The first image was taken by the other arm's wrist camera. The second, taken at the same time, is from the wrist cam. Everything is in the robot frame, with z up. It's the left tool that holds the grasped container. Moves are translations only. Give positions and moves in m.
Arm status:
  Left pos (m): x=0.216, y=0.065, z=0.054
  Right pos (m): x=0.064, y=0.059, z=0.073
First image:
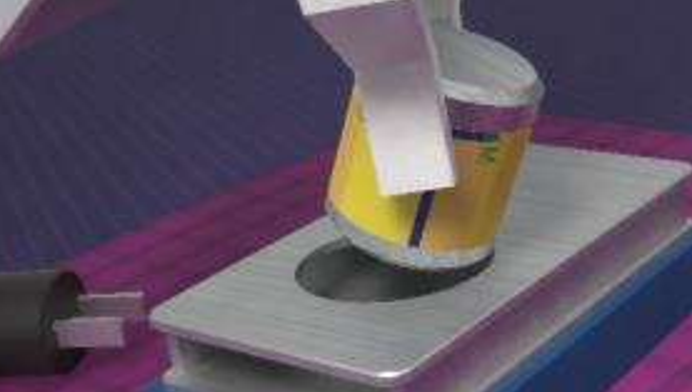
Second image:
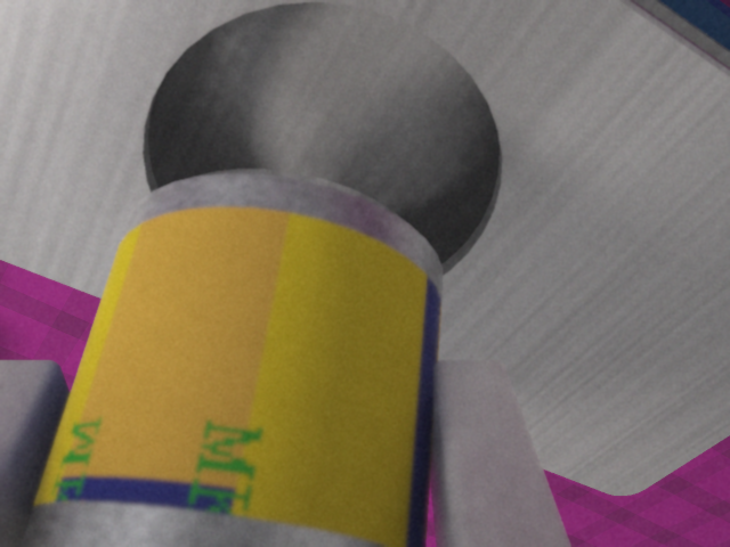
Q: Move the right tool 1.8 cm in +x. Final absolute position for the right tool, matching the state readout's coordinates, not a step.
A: x=0.082, y=0.059, z=0.073
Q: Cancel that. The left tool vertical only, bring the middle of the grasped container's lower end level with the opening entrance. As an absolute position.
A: x=0.216, y=0.065, z=0.047
